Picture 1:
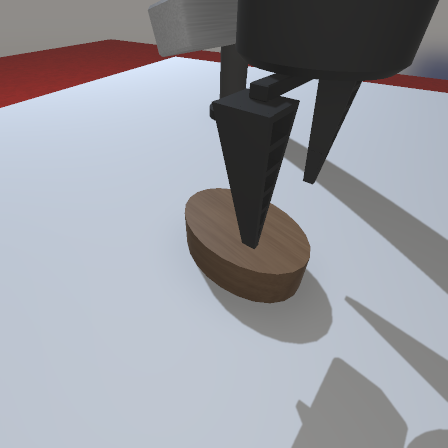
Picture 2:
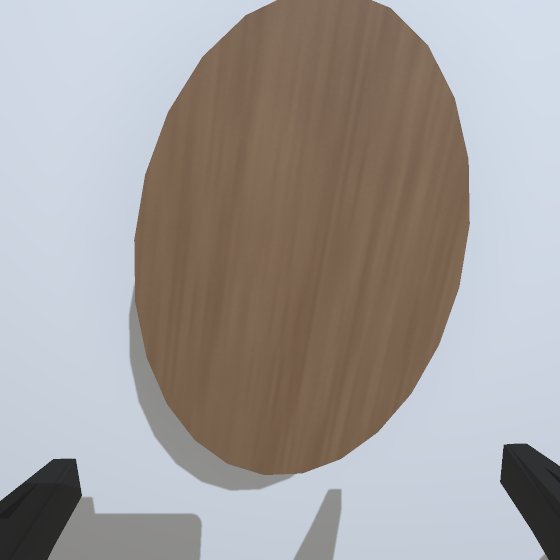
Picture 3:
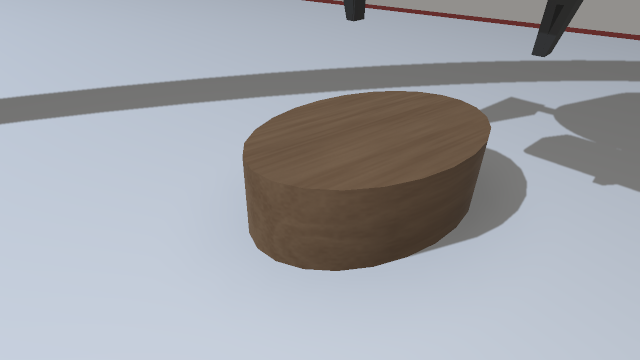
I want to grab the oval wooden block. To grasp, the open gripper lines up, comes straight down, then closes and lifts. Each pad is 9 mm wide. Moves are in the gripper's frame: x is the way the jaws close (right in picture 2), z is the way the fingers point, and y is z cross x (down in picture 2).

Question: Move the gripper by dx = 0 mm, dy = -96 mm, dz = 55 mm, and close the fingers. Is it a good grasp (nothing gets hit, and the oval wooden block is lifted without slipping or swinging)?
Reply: No

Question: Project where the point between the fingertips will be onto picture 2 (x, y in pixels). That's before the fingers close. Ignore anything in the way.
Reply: [275, 22]

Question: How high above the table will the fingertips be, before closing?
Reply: 22 mm

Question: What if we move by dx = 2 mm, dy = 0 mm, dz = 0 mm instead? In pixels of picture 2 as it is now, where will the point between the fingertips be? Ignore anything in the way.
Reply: [297, 470]

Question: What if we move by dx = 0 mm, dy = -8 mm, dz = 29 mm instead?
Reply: [286, 371]

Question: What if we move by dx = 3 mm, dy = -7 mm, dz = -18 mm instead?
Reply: [307, 500]

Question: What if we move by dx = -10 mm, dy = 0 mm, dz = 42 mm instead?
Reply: [253, 380]

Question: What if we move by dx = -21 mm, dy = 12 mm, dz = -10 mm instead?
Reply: [185, 555]

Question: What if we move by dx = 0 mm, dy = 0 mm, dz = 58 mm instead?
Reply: [285, 355]

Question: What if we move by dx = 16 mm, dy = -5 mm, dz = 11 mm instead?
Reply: [358, 418]
